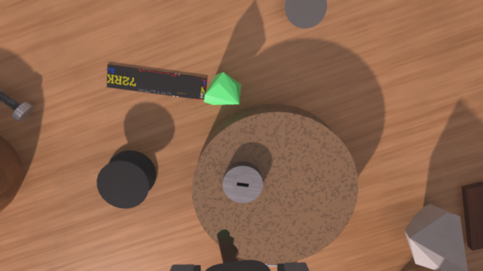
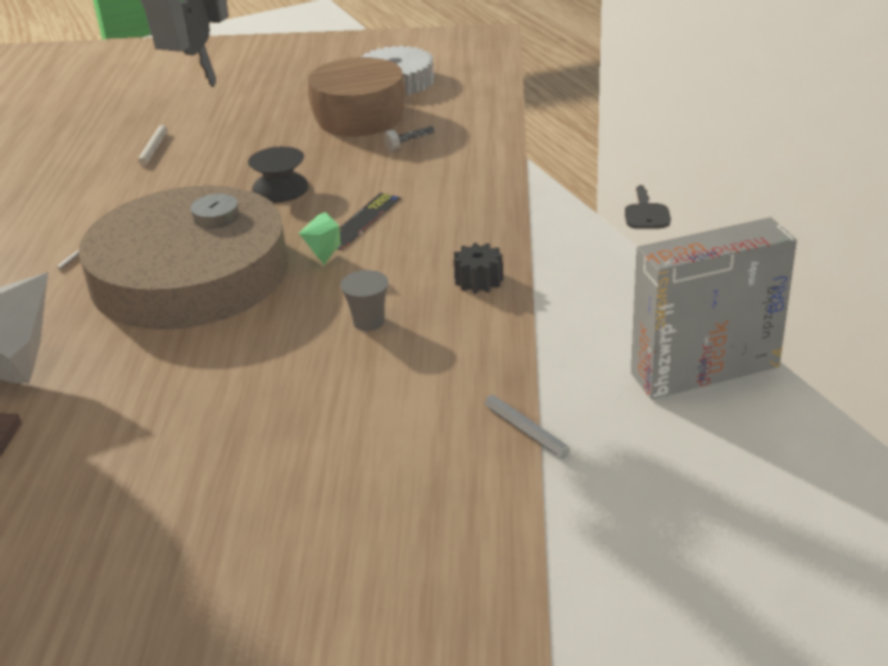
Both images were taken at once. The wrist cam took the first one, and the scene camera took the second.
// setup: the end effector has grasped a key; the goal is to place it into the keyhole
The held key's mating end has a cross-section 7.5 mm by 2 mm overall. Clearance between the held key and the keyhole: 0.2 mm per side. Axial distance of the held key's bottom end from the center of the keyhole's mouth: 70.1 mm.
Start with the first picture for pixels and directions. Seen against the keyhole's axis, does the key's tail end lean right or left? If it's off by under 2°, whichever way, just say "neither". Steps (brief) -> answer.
Leading end at (224, 231)
20 mm back along its center line: (231, 258)
If it were straight, that would be at (221, 257)
The difference has a component of 9.5 px right
At about 2.43 px/mm, that's 9.5 / 2.43 = 3.9 mm
Its tail end leans asin(3.9 / 20) = 11° that way, so its leading end points left
So: right
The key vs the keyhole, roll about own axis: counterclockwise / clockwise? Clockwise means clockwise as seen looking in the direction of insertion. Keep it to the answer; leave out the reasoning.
counterclockwise
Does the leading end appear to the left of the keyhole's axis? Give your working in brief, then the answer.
Leading end at (224, 231), keyhole at (242, 184)
Gap along the axis ≈ 70.1 mm
Pushed straight in, it lands at (229, 173)
Its miss has a component of 14.1 px left
Scale that way ≈ 1.53 px/mm
Offset = 14.1 / 1.53 = 9.2 mm
So: yes
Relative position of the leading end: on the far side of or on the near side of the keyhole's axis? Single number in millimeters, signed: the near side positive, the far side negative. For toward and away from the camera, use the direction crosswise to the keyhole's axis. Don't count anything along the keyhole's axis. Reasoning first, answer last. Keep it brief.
The first picture: leading end at (224, 231), keyhole at (242, 184)
The second picture: leading end at (213, 85), keyhole at (214, 205)
Let g be the gap along the axis, d the offset away from the first picture's camera, and s the offset to the right in the first picture
s ≈ -9.3 mm
In the first picture it looks 21.5 mm out along the axis: 0.41 g + 0.91 d + 0.04 s = 21.5
In the second picture it looks 63.3 mm out along the axis: 0.88 g + 0.29 d - 0.37 s = 63.3
Solving: g = 70.6 mm, d = -7.8 mm
So: 7.8
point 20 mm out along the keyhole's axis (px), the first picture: (242, 198)
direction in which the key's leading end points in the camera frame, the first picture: [-0.19, -0.31, 0.93]
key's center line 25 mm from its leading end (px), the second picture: (199, 46)
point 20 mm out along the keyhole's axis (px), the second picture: (208, 173)
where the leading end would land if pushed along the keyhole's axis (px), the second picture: (233, 199)
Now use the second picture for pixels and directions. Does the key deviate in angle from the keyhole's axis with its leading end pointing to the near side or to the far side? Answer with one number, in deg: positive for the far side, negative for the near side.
8
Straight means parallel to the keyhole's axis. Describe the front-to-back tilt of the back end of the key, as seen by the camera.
Leaning toward the camera
